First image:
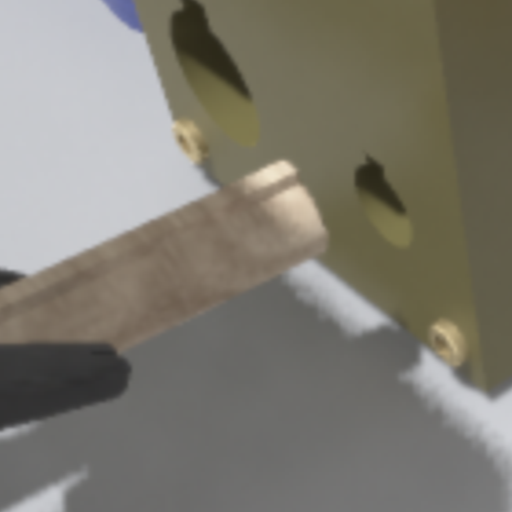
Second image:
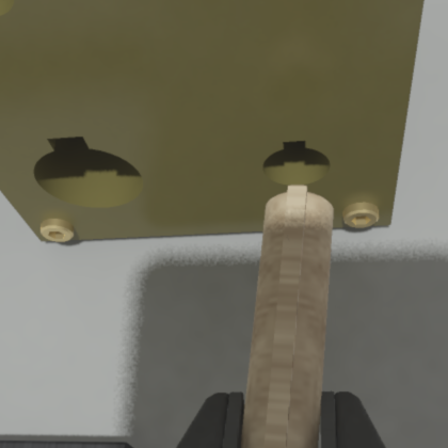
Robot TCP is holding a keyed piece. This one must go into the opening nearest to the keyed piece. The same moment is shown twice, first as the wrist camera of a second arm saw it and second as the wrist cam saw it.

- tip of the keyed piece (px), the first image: (305,211)
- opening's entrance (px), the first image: (382,206)
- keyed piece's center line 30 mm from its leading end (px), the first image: (60,327)
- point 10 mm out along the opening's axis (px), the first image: (316,244)
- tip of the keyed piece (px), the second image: (299,207)
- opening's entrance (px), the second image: (296,167)
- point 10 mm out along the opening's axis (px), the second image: (296,222)
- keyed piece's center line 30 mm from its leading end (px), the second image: (282,409)
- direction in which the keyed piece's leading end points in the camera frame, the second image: [0.12, -0.93, 0.36]
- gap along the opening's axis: 10.6 mm
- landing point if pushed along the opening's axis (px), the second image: (298,145)
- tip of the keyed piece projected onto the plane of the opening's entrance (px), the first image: (378,170)
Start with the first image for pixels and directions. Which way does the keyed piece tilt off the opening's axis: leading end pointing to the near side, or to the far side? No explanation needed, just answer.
near side
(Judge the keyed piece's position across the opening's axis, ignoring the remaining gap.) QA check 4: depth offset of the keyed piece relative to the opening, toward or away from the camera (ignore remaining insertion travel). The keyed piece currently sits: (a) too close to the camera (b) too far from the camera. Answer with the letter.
a
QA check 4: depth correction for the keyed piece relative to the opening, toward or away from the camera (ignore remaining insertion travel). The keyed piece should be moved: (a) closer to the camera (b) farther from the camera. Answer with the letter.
b
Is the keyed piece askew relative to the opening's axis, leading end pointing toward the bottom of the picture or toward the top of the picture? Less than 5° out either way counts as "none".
none
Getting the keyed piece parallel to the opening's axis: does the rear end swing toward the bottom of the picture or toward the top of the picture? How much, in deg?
down, 3°
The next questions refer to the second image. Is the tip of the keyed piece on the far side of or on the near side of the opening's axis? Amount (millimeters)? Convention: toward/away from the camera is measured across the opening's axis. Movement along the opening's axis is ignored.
near side, 5.7 mm
